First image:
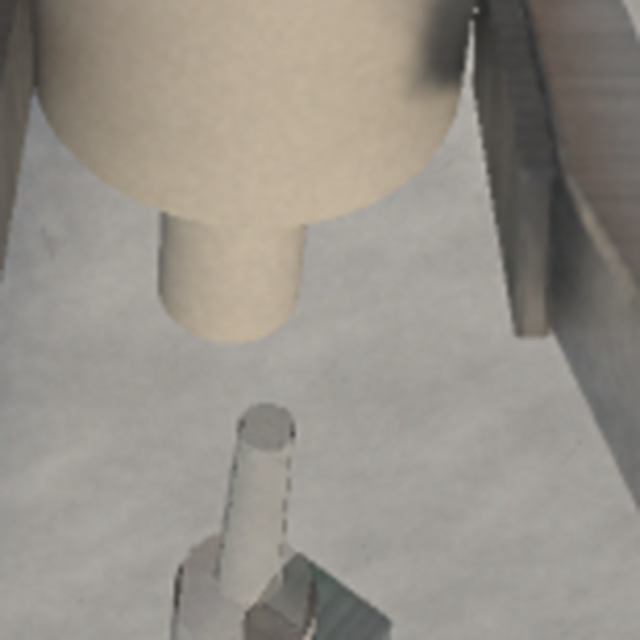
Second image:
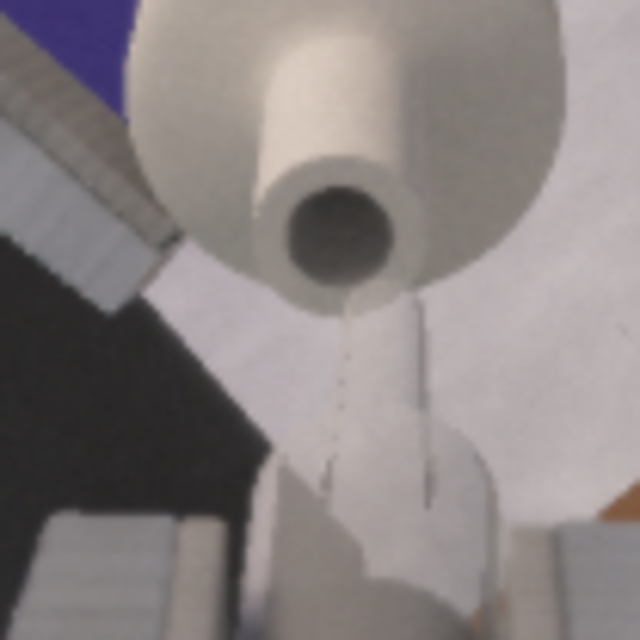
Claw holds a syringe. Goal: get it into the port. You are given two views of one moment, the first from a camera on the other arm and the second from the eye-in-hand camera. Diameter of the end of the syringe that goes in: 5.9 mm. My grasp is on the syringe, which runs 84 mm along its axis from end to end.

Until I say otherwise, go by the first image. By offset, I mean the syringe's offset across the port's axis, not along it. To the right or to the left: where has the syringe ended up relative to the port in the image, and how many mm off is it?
To the right, 4 mm

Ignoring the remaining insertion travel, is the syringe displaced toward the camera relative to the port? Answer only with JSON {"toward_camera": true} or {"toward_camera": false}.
{"toward_camera": false}

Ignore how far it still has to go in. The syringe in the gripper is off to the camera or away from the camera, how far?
Away from the camera, 1 mm.
